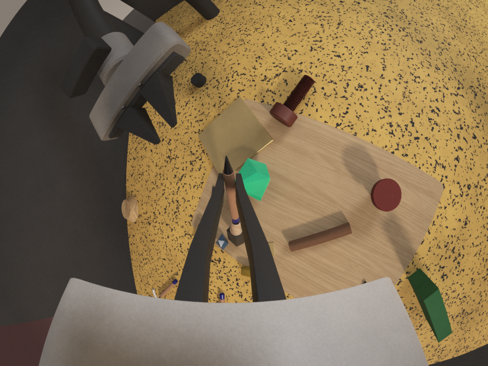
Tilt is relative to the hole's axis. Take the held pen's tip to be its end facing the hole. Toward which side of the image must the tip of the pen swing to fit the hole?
Left

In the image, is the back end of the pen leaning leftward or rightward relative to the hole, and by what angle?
Leftward, 3°

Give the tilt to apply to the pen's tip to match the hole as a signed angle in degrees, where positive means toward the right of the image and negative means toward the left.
-3°
